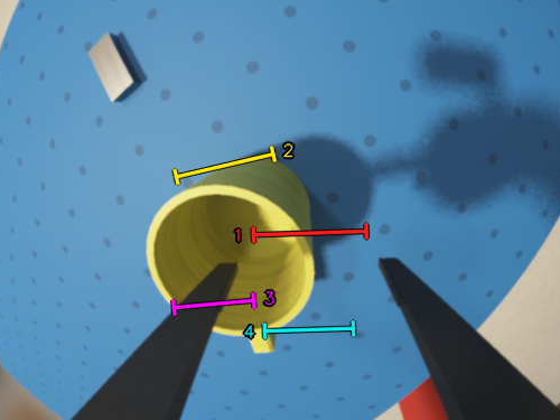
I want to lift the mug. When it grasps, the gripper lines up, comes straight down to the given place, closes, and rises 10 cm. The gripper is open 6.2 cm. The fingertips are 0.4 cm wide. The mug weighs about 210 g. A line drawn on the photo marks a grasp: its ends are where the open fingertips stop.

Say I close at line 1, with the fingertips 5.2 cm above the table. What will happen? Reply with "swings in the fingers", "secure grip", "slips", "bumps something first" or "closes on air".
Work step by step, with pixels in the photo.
Open fingertips: (253, 234) and (366, 231)
Way in: clear.
The fingers overlap it by 3.5 cm from their tips.
Width at the pads: 0.3 cm
Once gripped, the pads press on it head-on.
Weight: about 210 g
Center of mass: (247, 238), 3.8 cm horizontally from the middle of where it's gripped
The pads can hold that.
Answer: secure grip
